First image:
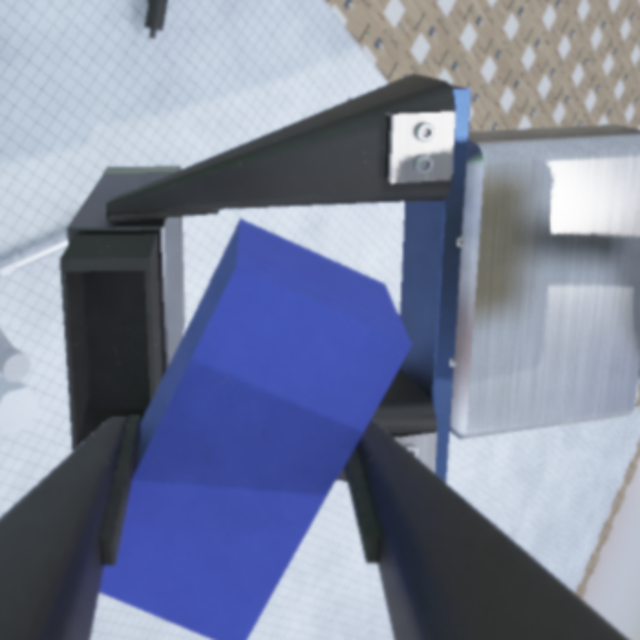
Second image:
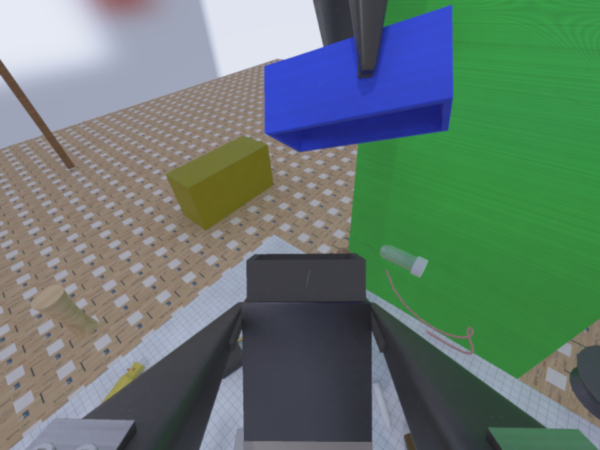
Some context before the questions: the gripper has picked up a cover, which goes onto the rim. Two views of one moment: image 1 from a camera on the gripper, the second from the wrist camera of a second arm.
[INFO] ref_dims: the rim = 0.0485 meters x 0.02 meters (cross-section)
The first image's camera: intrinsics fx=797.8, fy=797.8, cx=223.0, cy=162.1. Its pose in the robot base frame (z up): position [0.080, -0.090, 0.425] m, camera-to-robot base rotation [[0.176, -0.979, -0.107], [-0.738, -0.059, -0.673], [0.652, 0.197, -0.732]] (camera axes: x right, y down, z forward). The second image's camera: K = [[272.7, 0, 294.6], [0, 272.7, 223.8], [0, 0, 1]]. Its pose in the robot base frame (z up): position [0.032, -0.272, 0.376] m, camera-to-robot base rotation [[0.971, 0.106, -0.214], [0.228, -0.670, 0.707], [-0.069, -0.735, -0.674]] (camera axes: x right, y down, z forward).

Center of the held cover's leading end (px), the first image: [241, 389]
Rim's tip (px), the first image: [109, 359]
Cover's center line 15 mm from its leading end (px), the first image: [239, 439]
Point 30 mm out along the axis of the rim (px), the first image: [86, 432]
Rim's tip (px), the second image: [305, 256]
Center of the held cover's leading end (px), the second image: [355, 132]
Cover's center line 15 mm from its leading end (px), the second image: [355, 87]
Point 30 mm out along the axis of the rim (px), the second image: [304, 188]
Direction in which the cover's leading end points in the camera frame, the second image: [0.01, 1.00, -0.01]
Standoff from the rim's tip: 45 mm
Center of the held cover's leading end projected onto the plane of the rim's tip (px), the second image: [356, 268]
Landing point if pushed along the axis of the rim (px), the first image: [239, 289]
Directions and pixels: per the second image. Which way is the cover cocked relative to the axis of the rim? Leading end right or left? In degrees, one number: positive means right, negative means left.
0
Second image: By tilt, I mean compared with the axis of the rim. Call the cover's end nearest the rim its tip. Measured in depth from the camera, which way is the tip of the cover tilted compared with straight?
Toward the camera
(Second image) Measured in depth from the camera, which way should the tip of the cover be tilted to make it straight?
Away from the camera
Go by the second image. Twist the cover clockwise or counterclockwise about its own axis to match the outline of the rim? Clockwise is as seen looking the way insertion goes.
Counterclockwise
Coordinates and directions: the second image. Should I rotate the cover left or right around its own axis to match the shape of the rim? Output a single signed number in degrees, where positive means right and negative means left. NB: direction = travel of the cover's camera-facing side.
26
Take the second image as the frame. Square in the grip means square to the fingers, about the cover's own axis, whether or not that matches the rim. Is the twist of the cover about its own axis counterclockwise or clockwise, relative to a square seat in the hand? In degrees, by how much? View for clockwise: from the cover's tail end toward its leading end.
Clockwise, 26°
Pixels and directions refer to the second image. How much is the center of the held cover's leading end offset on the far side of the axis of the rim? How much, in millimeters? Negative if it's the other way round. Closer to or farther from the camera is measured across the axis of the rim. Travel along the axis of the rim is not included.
-28
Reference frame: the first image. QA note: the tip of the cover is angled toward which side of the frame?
Right
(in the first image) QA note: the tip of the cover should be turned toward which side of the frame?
Left
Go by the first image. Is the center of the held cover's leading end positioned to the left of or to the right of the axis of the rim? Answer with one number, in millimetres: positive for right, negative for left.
26
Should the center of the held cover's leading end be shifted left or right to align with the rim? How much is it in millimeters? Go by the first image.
Left, 26 mm
